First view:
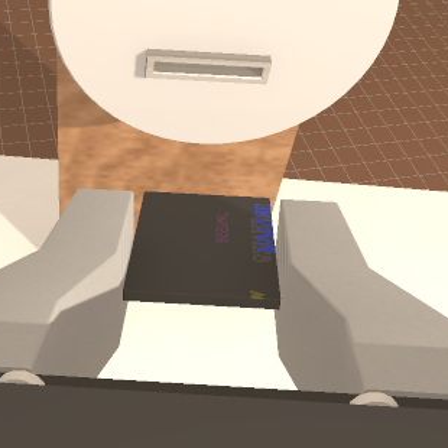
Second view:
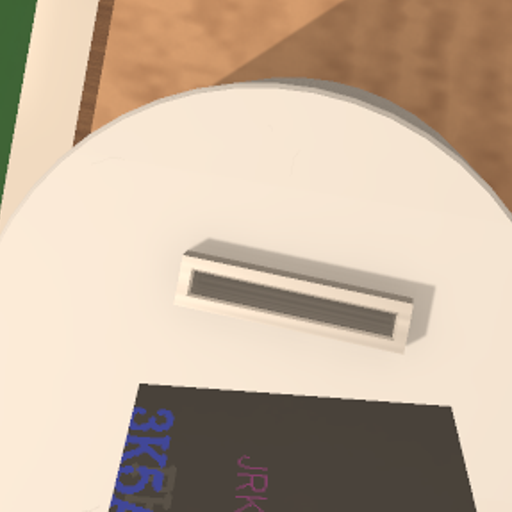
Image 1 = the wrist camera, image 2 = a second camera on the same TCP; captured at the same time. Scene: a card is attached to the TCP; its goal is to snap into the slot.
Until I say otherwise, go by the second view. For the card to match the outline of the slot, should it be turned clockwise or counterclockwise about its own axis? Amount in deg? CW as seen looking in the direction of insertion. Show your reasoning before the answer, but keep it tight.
Across its leading end, its midline runs from (139, 392) to (448, 415)
Matched to the slot, that would run from (140, 382) to (446, 425)
So it's rolled about 5° counterclockwise
=> Clockwise, 5 degrees
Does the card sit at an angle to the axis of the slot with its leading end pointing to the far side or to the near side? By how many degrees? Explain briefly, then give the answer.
Leading end at (295, 404)
10 mm back along its center line: (295, 508)
If it were straight, that would be at (281, 462)
The difference has a component of 43.7 px to the far side
At about 14.76 px/mm, that's 43.7 / 14.76 = 3.0 mm
Its rear end leans asin(3.0 / 10) = 17° that way, so its leading end points to the near side
=> Near side, 17 degrees
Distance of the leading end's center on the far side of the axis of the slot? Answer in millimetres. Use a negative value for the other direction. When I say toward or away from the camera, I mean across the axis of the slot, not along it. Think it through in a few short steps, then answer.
The second view: leading end at (295, 404), slot at (292, 304)
The first view: leading end at (206, 198), slot at (208, 70)
Let g be the gap along the axis, d the offset away from the second view's camera, and s the offset to the right in the second view
s ≈ 2.8 mm
In the second view it looks 7.0 mm out along the axis: 0.28 g + 0.96 d - 0.05 s = 7.0
In the first view it looks 24.1 mm out along the axis: 0.62 g - 0.74 d - 0.26 s = 24.1
Solving: g = 36.3 mm, d = -3.1 mm
=> -3.1
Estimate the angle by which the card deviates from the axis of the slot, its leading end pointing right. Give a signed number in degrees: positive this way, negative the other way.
-10
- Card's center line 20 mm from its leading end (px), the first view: (203, 256)
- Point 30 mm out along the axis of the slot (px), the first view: (221, 164)
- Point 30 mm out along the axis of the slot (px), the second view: (259, 401)
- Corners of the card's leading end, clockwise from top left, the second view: (139, 381), (450, 404), (446, 426), (139, 403)
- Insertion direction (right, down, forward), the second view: [0.09, -0.02, 1.00]
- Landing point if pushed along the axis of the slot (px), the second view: (322, 285)
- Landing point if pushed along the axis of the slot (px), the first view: (193, 80)
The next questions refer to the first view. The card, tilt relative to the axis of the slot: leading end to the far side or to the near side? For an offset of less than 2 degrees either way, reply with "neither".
Far side
